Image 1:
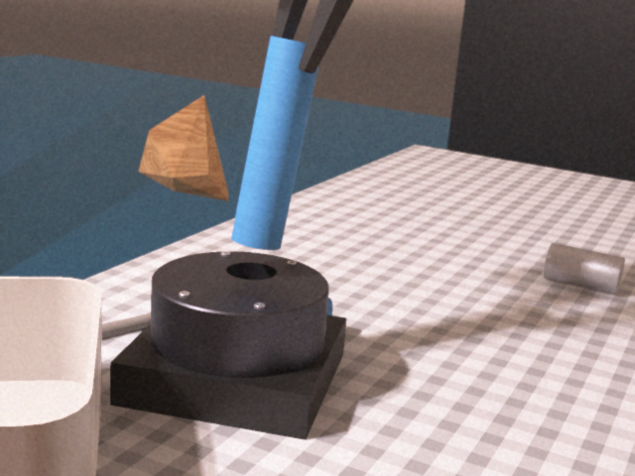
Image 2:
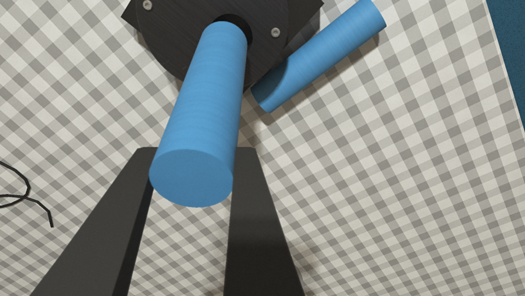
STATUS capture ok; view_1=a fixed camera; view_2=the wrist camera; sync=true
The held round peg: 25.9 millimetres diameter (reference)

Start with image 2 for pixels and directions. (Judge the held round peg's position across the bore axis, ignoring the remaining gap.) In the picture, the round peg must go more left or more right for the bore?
More right
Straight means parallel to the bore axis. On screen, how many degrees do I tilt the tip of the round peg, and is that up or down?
9°, down
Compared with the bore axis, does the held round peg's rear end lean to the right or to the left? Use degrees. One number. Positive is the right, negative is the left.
1
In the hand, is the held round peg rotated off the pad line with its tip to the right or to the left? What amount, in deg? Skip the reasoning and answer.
0 degrees
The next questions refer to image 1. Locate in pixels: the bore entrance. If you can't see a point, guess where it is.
(251, 270)
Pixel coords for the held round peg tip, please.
(256, 242)
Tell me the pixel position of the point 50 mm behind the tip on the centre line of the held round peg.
(275, 147)
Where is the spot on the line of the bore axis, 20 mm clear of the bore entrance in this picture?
(253, 234)
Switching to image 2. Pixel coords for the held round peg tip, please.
(223, 44)
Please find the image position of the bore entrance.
(230, 37)
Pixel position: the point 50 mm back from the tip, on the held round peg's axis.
(212, 91)
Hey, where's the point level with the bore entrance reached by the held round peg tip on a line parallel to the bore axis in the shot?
(227, 38)
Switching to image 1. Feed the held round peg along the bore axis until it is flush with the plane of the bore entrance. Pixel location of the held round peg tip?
(254, 272)
